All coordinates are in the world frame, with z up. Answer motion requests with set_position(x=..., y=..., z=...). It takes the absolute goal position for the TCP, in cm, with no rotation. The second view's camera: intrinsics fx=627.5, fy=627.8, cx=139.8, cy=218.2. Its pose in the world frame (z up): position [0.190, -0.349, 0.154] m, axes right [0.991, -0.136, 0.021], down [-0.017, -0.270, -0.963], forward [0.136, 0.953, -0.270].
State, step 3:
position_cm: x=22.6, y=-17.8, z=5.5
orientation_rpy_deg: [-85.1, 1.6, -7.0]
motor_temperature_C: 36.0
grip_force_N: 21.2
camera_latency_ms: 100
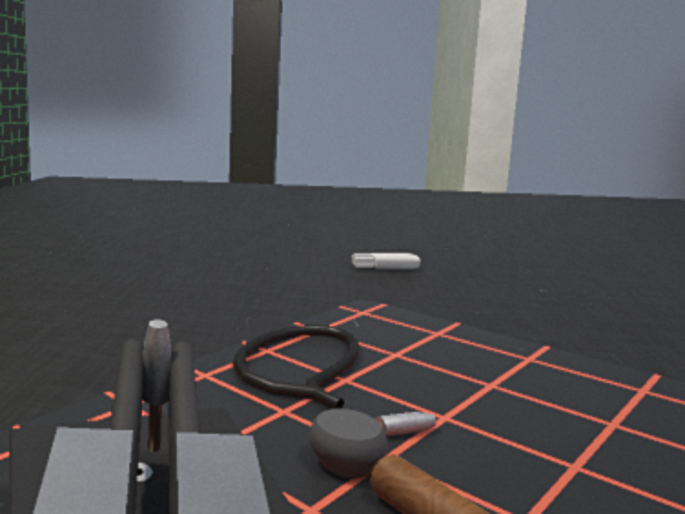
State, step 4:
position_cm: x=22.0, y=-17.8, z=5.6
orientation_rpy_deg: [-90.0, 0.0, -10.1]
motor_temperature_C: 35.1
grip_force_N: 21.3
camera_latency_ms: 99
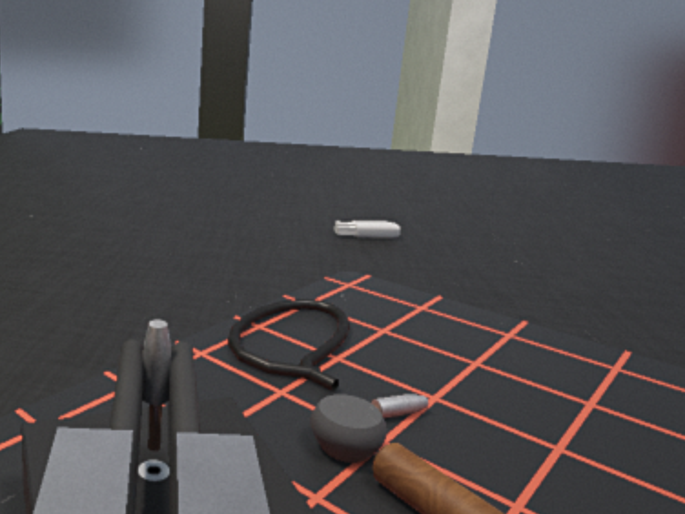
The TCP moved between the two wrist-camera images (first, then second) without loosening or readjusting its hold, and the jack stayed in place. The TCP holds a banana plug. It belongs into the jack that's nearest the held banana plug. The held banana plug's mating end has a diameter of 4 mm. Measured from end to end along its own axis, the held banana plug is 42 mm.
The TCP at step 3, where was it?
x=22.6, y=-17.8, z=5.5
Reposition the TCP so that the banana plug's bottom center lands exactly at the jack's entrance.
set_position(x=22.0, y=-18.0, z=5.0)
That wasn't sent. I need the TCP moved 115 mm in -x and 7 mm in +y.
set_position(x=10.5, y=-17.1, z=5.6)
